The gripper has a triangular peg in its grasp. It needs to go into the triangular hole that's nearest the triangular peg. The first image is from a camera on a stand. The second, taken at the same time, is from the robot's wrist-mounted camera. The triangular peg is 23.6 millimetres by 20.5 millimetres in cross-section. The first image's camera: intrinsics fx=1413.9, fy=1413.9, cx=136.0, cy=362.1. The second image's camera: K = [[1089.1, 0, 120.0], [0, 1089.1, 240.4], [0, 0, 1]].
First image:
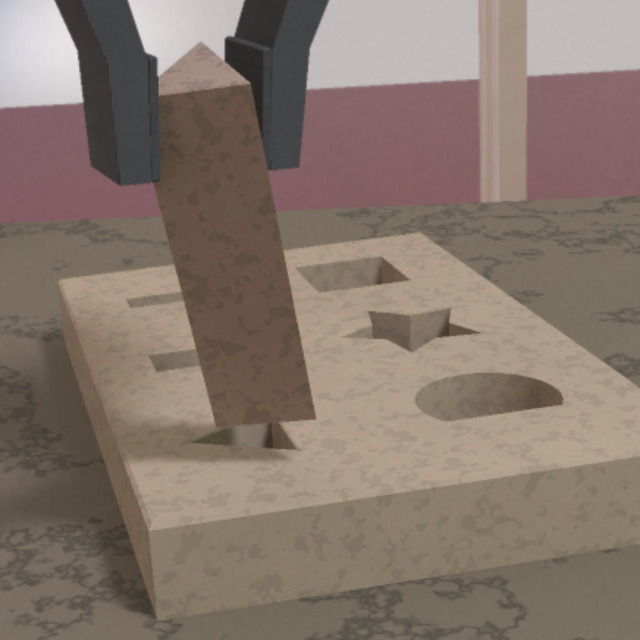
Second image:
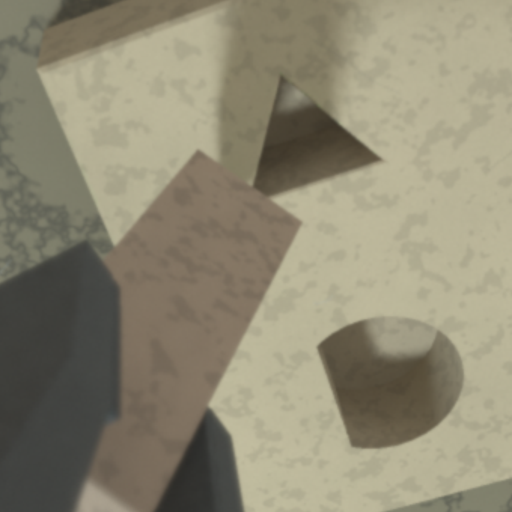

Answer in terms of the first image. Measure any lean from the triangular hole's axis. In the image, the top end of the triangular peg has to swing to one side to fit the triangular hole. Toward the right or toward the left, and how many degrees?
Toward the right, 7°

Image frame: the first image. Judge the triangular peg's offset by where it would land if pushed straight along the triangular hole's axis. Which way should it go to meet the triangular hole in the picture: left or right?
Left

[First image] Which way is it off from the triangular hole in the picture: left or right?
Right

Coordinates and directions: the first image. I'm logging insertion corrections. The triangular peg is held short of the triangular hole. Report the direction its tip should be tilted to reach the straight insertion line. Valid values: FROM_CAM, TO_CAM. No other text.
TO_CAM

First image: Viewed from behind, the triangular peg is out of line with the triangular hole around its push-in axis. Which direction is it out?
Counterclockwise

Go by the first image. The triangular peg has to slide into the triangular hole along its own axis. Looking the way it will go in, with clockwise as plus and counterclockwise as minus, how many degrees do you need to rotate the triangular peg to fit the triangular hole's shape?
+10°

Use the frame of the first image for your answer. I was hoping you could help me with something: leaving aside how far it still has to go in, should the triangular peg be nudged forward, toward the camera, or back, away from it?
back
